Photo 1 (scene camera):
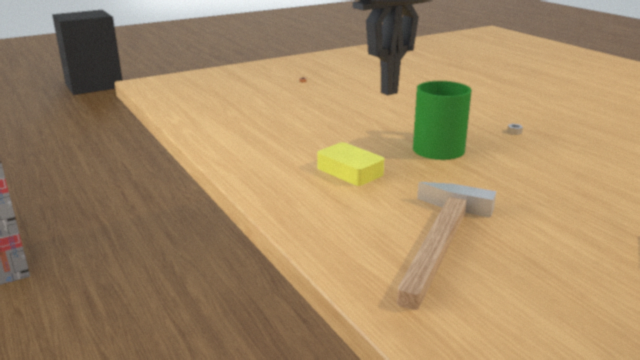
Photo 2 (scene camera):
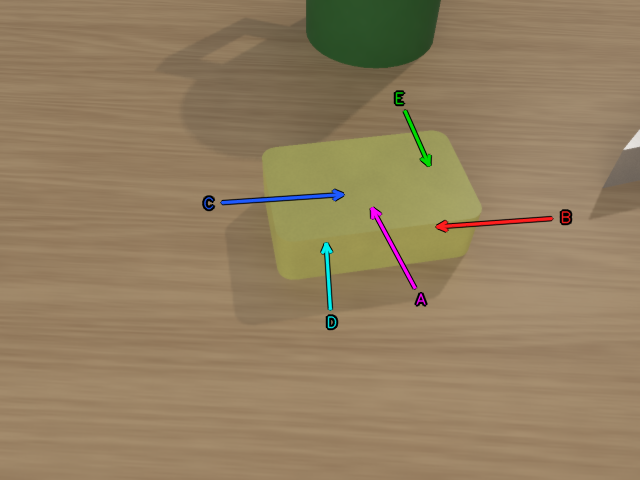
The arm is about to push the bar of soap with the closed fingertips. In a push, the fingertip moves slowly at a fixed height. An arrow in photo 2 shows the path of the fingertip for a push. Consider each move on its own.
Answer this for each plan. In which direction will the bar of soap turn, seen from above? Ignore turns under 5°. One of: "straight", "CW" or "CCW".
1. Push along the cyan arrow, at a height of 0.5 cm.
CW
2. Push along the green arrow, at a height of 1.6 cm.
CW
